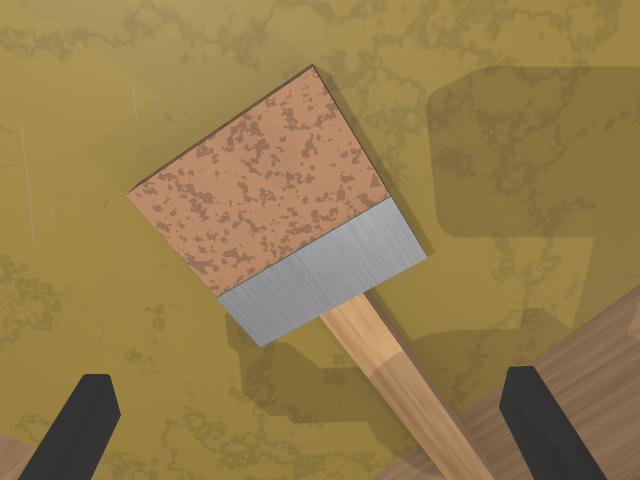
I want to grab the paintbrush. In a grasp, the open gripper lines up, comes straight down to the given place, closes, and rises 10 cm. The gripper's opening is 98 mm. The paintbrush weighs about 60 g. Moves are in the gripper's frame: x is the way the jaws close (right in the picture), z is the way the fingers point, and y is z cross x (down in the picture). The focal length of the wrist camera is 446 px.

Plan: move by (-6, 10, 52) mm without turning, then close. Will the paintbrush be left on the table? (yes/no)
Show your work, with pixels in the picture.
Open fingertips: (161, 306) and (427, 303)
Their height above the table: 7 mm
Way in: clear.
The fingers overlap it by 6 mm from their tips.
Width at the pads: 58 mm
Once gripped, the pads press on it about 20° from head-on.
Weight: about 60 g
Center of mass: (337, 292), 11 mm horizontally from the middle of where it's gripped
The pads can hold that.
Answer: no
